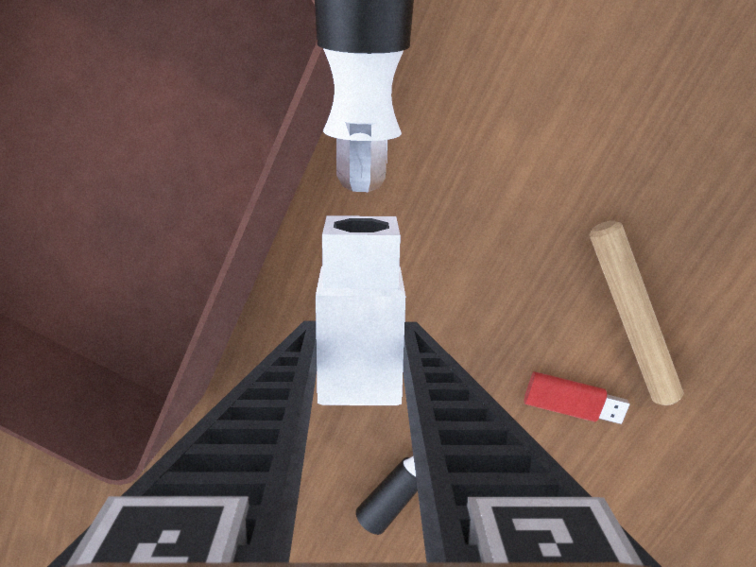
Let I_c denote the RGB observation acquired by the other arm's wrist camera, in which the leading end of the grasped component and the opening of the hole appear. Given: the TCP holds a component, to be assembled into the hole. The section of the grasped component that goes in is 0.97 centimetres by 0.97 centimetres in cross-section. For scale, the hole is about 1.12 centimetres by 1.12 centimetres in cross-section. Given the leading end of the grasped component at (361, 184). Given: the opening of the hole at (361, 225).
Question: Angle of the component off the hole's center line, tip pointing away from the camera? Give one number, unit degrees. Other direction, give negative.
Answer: 12
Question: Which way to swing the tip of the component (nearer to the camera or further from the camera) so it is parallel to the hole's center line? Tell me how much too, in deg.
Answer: 12° nearer
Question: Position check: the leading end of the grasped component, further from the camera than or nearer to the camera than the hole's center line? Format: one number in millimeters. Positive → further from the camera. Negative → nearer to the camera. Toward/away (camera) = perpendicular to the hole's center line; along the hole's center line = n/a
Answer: -7.5
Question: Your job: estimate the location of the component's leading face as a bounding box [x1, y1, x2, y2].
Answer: [343, 177, 380, 192]
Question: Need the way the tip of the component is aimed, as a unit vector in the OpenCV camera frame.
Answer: [-0.02, 0.85, 0.53]
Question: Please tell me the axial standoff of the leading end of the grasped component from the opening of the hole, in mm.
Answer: 10.4
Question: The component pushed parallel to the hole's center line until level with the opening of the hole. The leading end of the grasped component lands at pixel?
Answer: (361, 234)
